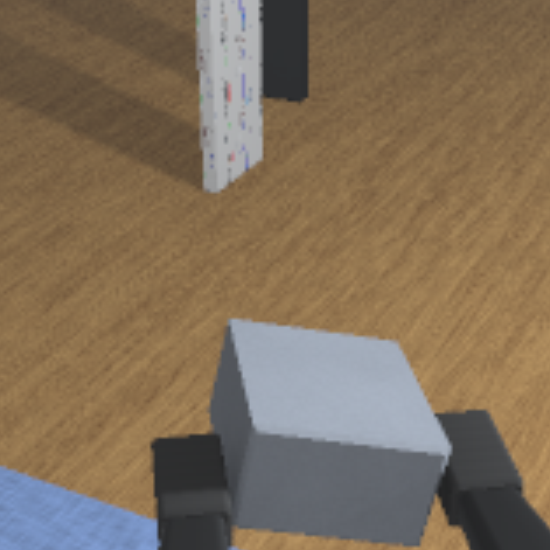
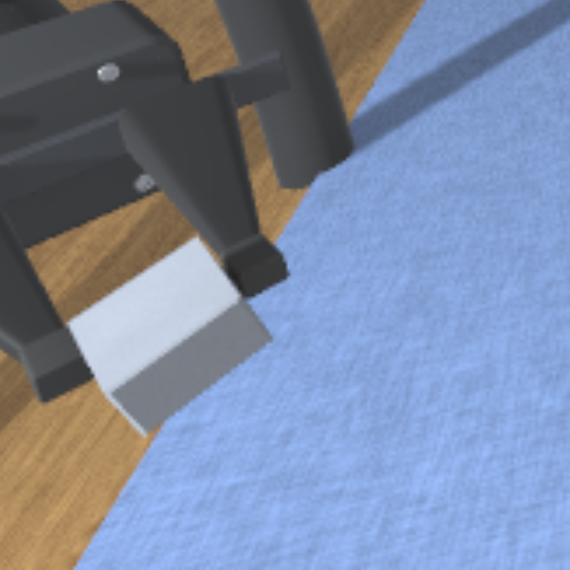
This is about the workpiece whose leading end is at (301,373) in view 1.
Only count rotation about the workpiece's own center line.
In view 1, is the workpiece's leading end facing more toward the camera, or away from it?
Away

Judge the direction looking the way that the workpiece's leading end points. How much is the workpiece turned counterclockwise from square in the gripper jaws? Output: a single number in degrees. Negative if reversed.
-14
